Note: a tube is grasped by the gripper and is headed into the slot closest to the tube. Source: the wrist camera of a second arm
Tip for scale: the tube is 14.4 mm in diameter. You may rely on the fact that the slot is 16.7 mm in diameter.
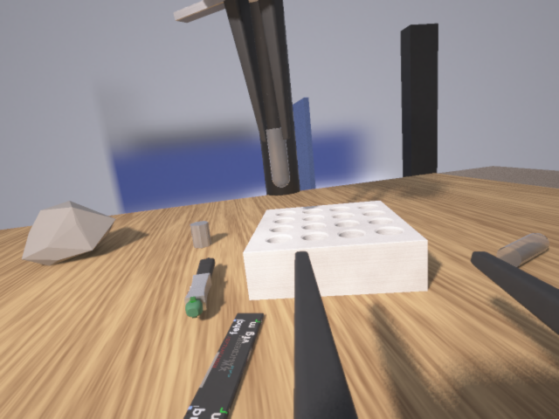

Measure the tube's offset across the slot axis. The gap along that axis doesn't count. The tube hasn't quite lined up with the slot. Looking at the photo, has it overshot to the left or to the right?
It has overshot to the right.

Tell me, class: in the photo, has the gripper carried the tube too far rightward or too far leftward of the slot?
It has carried it too far rightward.

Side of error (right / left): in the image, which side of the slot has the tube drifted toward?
Right
